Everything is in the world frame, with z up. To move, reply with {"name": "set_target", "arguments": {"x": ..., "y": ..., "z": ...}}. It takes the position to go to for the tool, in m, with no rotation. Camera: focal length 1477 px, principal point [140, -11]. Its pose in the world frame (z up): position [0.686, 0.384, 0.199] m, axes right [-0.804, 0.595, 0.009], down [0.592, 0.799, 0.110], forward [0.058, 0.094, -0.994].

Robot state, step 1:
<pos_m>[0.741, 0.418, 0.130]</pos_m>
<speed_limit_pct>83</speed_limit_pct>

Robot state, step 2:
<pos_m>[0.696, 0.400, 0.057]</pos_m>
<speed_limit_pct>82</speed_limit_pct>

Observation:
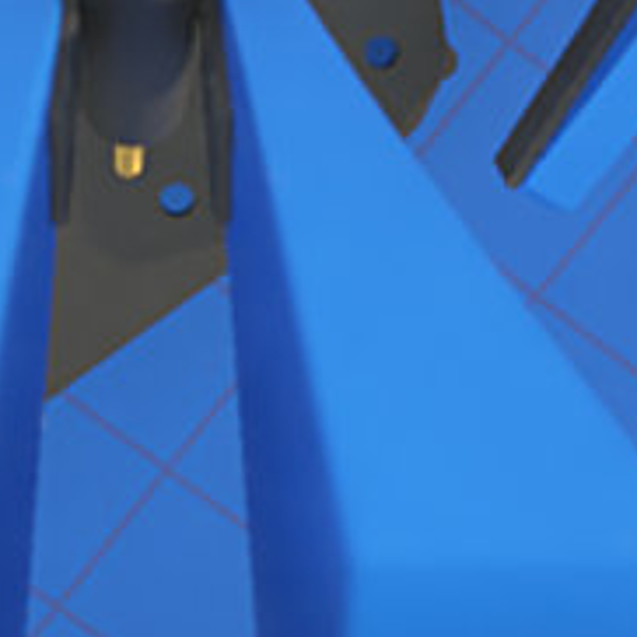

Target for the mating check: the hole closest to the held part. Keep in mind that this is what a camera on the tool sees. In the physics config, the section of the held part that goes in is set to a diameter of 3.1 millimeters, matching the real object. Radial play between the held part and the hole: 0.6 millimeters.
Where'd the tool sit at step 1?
[0.741, 0.418, 0.130]
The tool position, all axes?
[0.696, 0.400, 0.057]
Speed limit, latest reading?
82%
